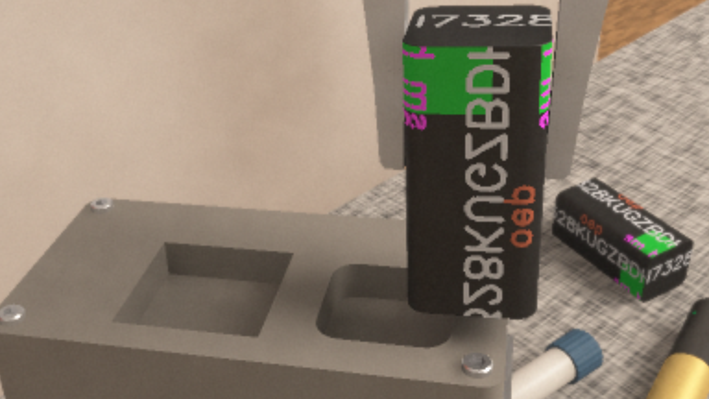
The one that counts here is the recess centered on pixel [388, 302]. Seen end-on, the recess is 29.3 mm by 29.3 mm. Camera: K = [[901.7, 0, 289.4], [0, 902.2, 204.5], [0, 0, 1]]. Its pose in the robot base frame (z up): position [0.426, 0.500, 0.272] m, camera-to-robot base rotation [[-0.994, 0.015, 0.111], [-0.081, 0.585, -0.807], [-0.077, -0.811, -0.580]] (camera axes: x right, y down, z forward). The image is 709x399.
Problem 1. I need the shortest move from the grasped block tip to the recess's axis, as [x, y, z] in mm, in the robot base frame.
[18.2, -2.6, 0.0]
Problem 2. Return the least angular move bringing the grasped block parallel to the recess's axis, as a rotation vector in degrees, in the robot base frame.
[-2, -2, 0]
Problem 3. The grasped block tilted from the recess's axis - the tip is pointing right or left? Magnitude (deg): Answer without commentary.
Right, 2°
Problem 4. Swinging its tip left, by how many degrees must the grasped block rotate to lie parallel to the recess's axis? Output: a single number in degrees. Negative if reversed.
2
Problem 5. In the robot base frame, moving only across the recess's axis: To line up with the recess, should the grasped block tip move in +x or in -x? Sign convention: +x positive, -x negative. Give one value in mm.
18.2
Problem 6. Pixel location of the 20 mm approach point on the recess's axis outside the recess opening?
[388, 226]
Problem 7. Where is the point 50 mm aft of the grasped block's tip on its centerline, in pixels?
[478, 58]
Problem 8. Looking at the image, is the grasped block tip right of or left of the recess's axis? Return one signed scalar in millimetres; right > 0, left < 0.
18.3
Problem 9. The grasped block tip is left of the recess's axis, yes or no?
No
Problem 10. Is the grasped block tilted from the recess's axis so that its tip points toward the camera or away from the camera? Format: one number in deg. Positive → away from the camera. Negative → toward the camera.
-2
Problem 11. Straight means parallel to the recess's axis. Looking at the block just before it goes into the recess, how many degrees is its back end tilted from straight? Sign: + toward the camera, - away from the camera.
-2°
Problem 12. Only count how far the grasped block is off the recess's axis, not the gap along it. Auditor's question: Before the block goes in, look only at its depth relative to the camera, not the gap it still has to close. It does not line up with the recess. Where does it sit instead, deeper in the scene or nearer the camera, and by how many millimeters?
Nearer the camera, 1.4 mm
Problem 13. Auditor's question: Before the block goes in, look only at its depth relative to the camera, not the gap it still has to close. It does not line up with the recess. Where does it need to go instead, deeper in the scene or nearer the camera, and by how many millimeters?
Deeper in the scene, 1.4 mm
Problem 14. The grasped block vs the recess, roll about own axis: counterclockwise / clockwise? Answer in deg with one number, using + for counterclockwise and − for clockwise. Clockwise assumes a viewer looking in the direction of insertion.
0
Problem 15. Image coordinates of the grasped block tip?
[473, 282]
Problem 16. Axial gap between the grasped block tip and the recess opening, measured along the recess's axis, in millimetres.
7.5 mm
